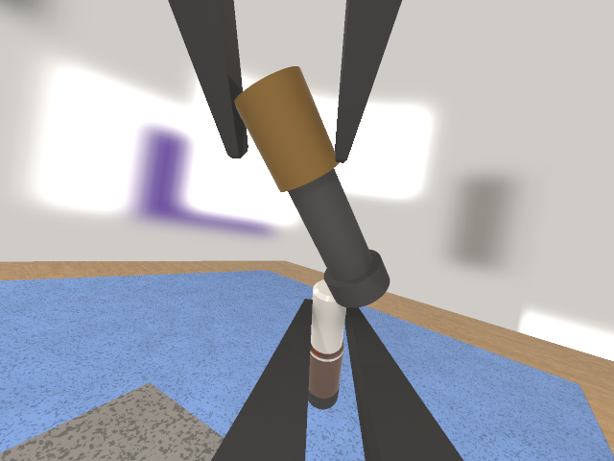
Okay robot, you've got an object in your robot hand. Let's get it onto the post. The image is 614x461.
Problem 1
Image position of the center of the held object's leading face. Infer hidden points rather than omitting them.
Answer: (360, 286)
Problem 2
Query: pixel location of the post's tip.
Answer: (330, 287)
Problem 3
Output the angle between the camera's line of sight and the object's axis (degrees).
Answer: 54
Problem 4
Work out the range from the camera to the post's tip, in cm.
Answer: 13.4 cm
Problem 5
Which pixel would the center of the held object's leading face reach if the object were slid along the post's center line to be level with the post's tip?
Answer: (359, 299)
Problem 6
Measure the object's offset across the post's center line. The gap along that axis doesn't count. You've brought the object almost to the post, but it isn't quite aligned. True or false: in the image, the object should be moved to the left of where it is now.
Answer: True
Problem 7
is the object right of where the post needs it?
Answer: yes
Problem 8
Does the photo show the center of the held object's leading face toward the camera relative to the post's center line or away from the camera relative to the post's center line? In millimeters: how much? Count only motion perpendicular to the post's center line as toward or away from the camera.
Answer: 6.6 mm toward
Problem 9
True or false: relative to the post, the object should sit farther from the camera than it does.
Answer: True
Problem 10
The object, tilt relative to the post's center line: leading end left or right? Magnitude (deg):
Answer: 27° right
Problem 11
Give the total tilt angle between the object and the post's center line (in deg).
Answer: 27
